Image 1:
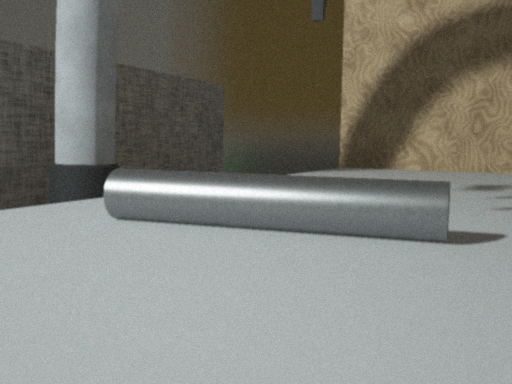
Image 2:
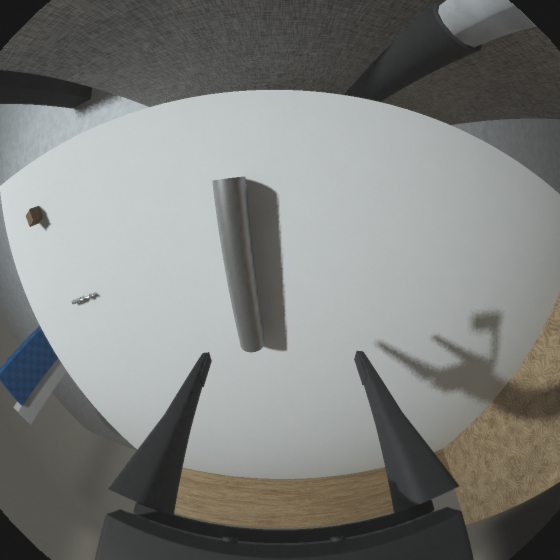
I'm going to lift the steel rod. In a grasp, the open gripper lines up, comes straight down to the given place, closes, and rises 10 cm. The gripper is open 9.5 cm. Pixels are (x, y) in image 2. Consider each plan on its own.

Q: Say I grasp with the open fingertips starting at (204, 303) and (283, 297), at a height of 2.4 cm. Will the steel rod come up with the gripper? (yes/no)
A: no

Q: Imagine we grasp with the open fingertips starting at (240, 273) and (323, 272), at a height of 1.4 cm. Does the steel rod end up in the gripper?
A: No.
